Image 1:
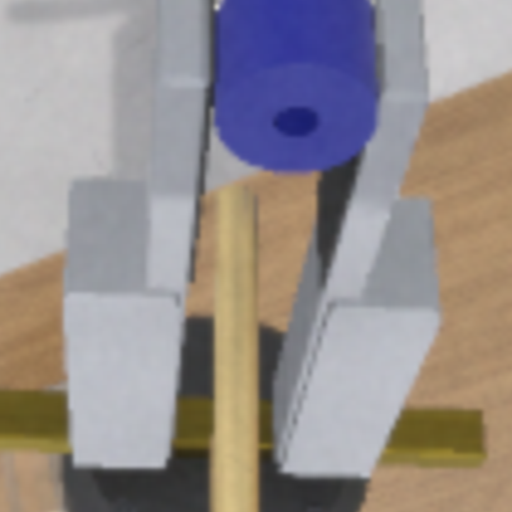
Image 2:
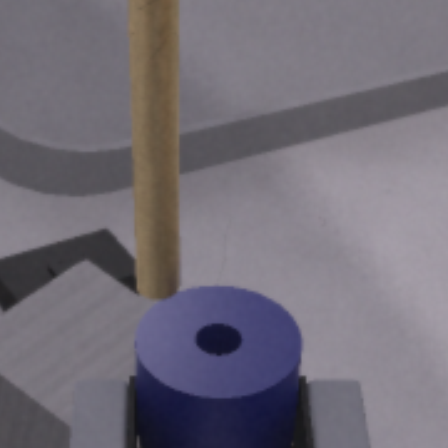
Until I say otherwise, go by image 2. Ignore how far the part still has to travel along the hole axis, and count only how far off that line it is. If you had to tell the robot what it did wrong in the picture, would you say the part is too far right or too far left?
I'd say it's too far left.
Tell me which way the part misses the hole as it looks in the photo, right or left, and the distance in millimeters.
Left, 6.1 millimeters
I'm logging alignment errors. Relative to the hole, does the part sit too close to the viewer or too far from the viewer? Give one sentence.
It sits too close to the viewer.
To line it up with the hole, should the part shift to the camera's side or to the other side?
the other side
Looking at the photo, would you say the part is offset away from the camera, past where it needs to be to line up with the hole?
No
